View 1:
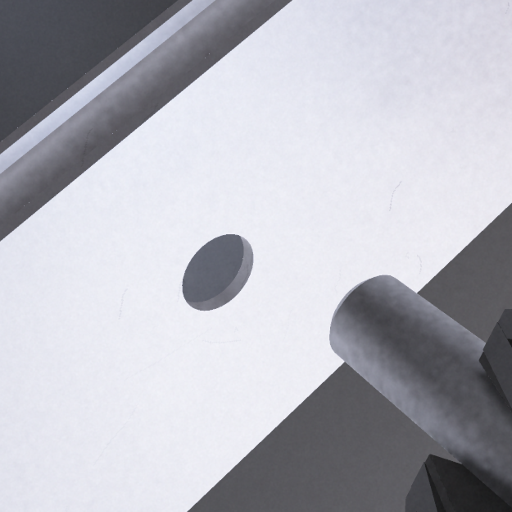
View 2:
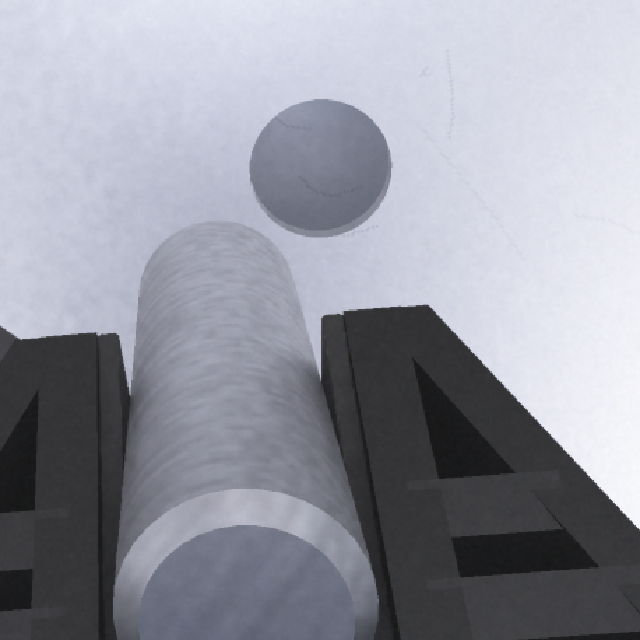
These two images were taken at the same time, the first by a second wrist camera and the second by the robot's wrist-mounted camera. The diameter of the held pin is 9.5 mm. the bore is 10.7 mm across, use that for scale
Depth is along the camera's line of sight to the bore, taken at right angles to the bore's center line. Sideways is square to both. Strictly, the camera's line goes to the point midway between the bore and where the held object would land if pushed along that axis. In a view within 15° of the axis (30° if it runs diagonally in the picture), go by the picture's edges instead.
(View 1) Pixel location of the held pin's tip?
(360, 311)
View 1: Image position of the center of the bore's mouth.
(218, 273)
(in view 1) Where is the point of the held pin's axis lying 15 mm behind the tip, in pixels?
(478, 405)
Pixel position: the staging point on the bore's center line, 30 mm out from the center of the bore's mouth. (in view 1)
(394, 422)
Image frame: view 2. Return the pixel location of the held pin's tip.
(216, 291)
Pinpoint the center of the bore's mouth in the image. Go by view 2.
(320, 169)
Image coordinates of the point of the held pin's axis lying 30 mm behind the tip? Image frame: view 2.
(236, 509)
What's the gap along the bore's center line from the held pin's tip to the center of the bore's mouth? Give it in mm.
22.6 mm
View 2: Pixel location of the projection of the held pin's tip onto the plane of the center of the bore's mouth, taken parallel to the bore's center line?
(217, 202)
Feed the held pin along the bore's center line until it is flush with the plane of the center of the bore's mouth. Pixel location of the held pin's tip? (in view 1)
(228, 213)
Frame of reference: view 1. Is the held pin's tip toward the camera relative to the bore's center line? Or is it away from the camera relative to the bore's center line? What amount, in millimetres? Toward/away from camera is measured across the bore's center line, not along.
Toward, 5.1 mm
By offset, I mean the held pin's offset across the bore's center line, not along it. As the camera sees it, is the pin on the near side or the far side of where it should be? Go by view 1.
the near side
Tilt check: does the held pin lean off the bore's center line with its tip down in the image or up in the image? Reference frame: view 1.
Up
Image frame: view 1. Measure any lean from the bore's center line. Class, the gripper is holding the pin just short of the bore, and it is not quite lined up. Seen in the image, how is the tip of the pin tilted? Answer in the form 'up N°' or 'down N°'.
up 2°
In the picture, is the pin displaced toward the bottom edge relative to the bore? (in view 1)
No
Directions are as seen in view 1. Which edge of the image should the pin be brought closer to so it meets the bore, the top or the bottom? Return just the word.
bottom
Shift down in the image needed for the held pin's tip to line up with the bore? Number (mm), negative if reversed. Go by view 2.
-2.7
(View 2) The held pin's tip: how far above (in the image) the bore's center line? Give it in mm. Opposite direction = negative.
-2.7
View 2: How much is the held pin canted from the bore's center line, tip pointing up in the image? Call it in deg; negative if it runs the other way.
0
